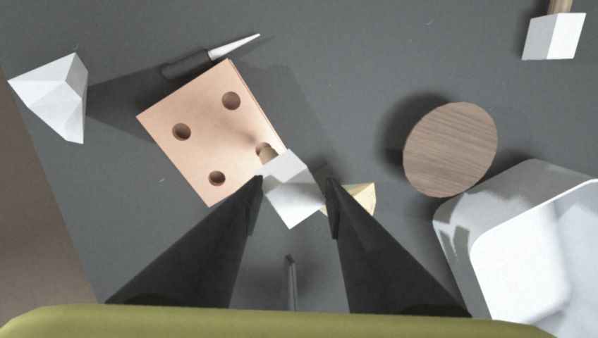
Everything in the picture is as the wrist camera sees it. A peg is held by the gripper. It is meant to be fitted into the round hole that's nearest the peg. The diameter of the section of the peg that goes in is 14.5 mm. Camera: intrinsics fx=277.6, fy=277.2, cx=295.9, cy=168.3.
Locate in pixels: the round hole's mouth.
[263, 150]

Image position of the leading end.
[268, 155]

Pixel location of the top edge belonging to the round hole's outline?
[263, 141]

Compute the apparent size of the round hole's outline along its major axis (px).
17 px

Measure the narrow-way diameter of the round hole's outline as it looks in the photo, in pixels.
17 px

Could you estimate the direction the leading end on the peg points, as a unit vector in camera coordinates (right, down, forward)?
[-0.28, -0.32, 0.90]

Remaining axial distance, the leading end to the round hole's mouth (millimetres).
Hard to tell from this far: about 7 to 32 mm. A closer look would help.

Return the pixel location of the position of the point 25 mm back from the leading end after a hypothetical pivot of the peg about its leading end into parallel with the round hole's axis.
[268, 165]

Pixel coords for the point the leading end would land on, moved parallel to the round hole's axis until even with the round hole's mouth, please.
[267, 147]

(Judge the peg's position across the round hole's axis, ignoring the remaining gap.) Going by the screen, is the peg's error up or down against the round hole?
The error is up on the screen.

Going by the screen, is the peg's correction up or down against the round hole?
The correction is down on the screen.

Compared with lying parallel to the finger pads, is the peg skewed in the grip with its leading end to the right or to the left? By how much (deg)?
left, 17 deg

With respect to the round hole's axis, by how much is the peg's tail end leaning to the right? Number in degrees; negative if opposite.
10

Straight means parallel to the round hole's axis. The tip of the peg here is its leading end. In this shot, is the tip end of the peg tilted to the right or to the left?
It's tilted to the left.
